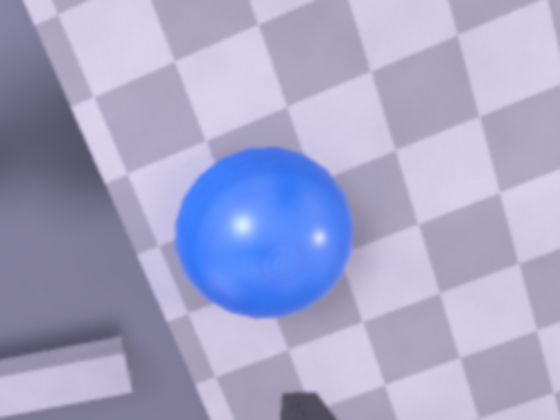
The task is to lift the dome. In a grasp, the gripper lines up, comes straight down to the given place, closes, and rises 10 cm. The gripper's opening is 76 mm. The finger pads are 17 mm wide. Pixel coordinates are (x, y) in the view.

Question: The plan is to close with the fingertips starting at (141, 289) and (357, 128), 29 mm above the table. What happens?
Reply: The fingers miss it, and close on air.
